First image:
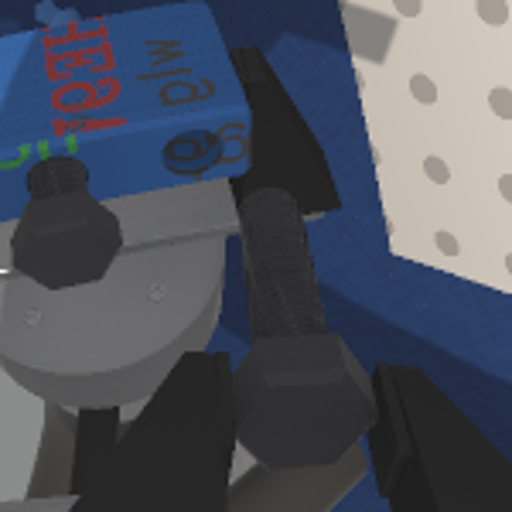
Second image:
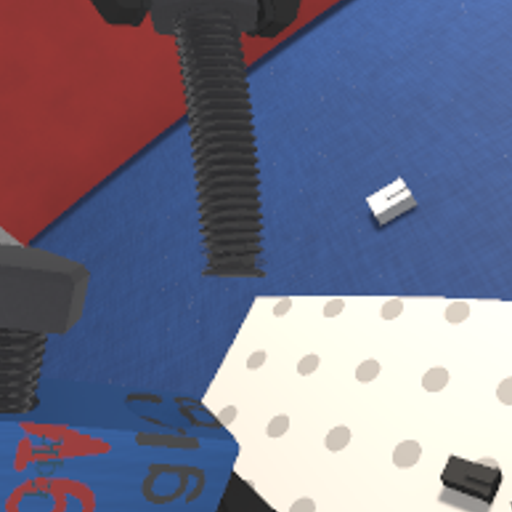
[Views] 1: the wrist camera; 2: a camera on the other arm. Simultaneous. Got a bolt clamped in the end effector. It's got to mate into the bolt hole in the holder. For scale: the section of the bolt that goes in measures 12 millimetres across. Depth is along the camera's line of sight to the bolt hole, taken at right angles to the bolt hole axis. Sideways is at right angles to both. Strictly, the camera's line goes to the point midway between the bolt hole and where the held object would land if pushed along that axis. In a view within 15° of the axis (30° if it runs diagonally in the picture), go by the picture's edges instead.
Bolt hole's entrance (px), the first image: (192, 153)
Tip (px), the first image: (269, 213)
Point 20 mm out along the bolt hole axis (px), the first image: (213, 221)
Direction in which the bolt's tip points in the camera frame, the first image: [-0.04, -0.73, 0.69]
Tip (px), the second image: (234, 276)
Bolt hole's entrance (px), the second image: (159, 409)
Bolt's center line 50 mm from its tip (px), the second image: (201, 2)
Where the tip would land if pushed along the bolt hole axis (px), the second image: (197, 403)
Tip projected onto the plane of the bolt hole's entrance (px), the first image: (239, 129)

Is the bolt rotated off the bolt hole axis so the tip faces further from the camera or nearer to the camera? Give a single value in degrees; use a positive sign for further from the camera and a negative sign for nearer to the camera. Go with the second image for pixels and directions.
-9

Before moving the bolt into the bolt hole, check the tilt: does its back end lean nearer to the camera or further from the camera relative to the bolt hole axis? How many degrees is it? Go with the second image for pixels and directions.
Further, 9 degrees

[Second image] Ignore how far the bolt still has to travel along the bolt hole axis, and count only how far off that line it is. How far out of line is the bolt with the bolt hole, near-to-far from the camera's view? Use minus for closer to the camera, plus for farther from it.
+9.1 mm

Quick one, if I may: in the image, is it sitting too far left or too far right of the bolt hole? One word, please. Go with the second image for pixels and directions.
right

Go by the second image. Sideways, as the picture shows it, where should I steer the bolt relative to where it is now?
Further left

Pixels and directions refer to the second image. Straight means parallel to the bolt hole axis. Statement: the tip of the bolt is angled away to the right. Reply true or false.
true

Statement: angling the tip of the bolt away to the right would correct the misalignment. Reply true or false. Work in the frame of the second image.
false

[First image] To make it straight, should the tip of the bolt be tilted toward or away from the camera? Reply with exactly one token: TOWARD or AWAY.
TOWARD

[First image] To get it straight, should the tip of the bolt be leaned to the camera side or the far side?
Lean it 18° to the camera side.
